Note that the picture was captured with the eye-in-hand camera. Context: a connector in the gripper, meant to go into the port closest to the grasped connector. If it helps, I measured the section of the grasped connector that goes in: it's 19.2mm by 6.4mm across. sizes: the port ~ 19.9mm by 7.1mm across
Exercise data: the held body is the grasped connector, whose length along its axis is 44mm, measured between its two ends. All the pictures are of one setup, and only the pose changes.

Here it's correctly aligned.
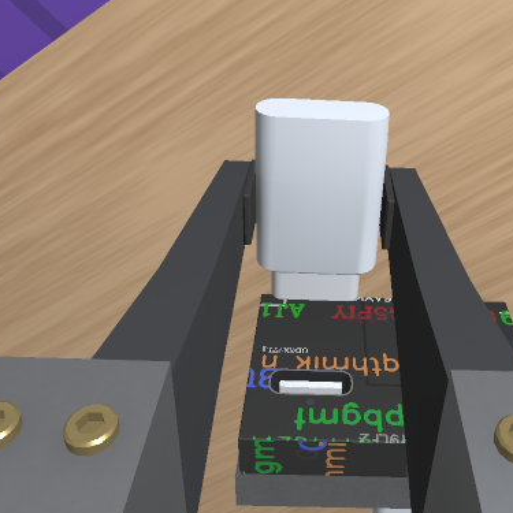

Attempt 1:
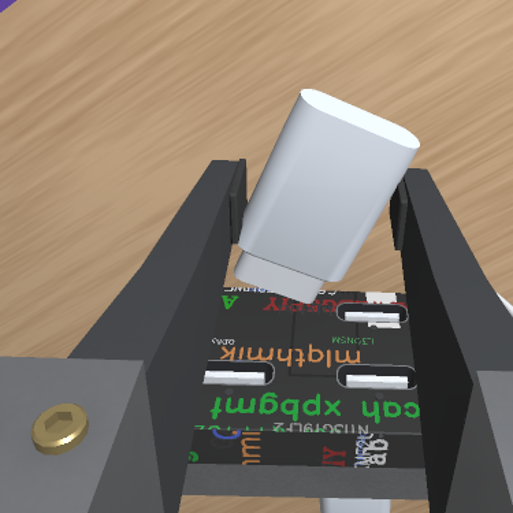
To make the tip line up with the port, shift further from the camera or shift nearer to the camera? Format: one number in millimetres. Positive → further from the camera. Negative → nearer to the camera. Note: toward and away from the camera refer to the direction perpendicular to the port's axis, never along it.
3.4
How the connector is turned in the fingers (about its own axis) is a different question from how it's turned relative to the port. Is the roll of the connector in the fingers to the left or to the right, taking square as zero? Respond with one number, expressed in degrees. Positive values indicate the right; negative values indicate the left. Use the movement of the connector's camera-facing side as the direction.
-0.1
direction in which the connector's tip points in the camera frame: [-0.43, 0.80, 0.42]

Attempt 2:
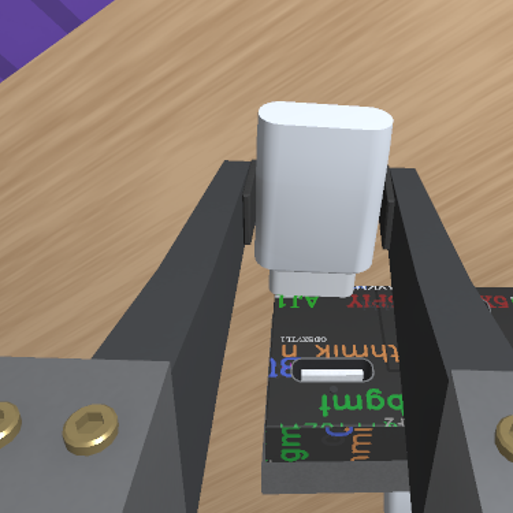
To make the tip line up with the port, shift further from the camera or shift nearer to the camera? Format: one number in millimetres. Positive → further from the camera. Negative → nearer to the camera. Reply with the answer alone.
0.3
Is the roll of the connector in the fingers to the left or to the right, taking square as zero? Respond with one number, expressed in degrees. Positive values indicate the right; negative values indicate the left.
1.9
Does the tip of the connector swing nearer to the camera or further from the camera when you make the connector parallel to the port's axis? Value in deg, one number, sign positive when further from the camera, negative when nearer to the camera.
-4.7
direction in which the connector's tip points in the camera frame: [-0.09, 0.84, 0.54]

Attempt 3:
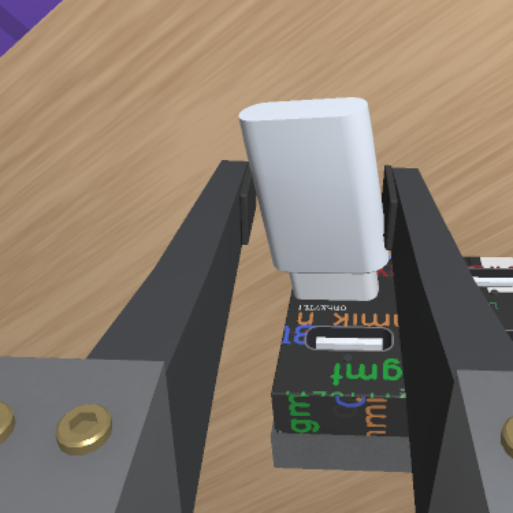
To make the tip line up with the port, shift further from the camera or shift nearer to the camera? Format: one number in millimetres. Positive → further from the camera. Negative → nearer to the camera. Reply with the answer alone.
-1.5
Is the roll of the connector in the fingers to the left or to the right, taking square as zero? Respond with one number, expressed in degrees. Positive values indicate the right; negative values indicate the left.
-12.5
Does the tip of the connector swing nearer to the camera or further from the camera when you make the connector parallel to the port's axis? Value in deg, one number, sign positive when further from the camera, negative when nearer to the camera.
0.6
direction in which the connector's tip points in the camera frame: [0.14, 0.88, 0.45]
